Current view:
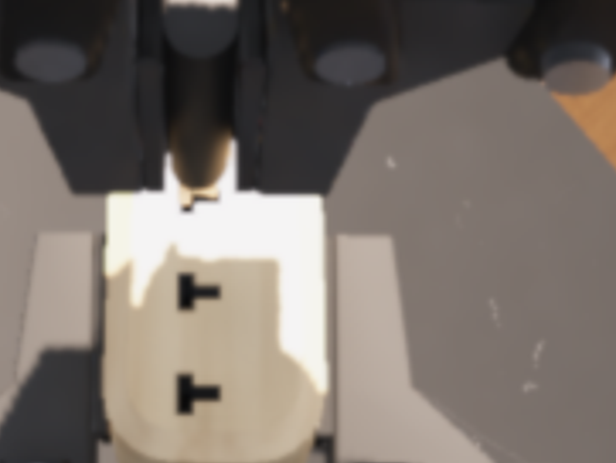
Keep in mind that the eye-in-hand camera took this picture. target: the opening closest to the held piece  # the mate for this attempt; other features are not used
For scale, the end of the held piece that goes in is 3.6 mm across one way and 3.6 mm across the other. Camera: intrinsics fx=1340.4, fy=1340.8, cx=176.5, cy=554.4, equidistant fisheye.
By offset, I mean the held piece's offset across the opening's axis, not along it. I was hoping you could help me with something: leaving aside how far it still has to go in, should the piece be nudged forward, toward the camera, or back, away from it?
back
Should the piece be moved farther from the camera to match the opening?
Yes
